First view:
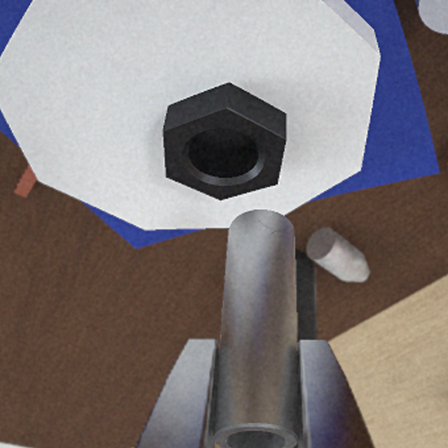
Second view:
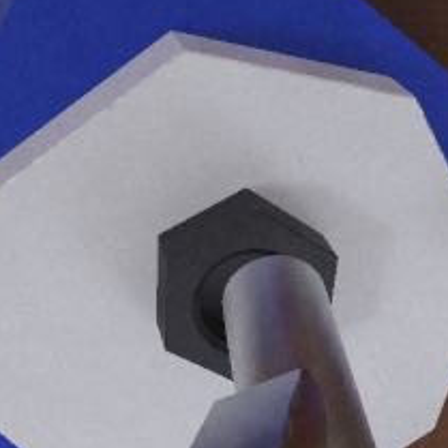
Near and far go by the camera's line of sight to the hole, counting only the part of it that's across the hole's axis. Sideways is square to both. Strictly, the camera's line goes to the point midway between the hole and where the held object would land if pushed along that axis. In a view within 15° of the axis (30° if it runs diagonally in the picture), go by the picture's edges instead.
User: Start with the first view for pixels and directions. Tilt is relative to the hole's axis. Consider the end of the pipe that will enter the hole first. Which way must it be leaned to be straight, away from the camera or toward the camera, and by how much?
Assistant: Toward the camera, 8°
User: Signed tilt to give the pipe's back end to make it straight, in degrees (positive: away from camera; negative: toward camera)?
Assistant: +8°
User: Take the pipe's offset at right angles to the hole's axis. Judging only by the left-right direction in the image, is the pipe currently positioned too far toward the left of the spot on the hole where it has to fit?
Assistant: No
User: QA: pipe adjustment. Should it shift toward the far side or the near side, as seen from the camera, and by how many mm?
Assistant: Near side, 5.5 mm
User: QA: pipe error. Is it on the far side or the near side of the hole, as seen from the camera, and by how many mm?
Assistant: Far side, 5.5 mm
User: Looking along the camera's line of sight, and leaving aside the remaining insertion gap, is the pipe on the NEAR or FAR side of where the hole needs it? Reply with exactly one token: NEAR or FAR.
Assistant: FAR
